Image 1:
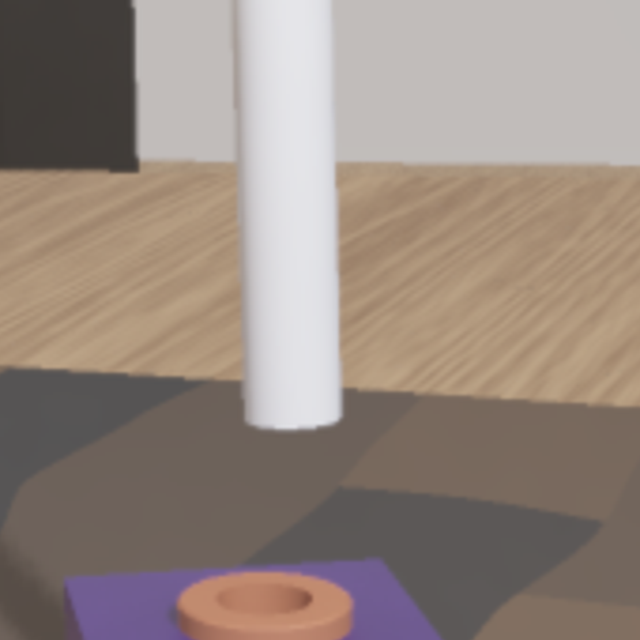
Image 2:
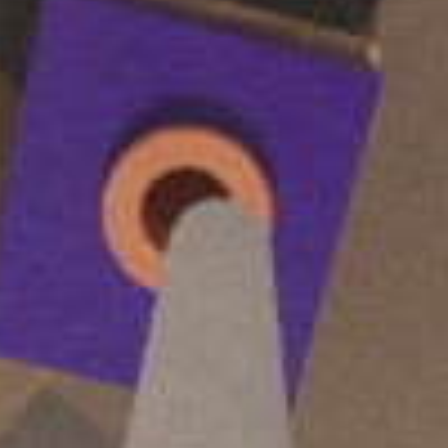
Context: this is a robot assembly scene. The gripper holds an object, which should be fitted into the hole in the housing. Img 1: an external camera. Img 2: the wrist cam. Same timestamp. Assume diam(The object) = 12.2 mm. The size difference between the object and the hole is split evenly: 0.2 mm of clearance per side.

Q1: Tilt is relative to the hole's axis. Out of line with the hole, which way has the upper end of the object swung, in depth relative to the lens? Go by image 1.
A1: Away from the lens

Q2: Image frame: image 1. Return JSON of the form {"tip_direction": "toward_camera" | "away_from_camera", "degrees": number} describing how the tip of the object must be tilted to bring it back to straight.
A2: {"tip_direction": "away_from_camera", "degrees": 2}

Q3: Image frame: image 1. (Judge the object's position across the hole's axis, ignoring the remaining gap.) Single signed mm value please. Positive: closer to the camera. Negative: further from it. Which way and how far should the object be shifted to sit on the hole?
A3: 2

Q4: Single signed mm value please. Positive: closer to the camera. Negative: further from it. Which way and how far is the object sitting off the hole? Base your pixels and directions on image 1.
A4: -2

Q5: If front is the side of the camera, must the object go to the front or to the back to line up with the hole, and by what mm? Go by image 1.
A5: To the front, 2 mm.

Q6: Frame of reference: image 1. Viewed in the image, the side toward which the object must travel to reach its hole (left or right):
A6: Left

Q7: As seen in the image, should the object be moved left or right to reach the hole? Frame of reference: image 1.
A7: Left
